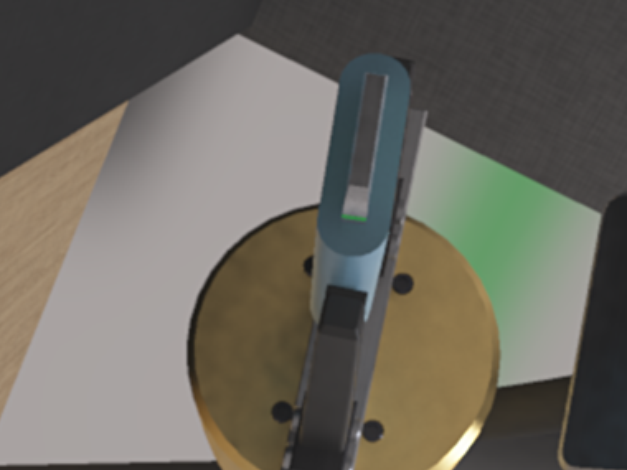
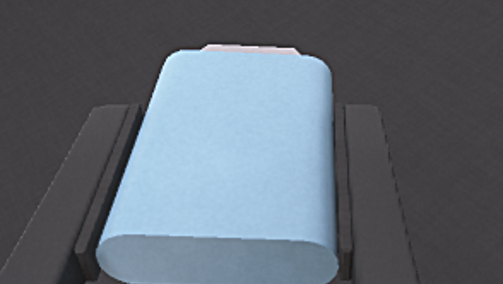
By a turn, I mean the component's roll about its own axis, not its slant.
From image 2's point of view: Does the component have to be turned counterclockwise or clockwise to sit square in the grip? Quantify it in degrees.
3° counterclockwise
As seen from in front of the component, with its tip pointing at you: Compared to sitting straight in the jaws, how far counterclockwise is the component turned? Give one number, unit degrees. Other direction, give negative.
+3
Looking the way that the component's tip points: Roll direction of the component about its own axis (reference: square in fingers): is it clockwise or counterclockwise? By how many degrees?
3° clockwise
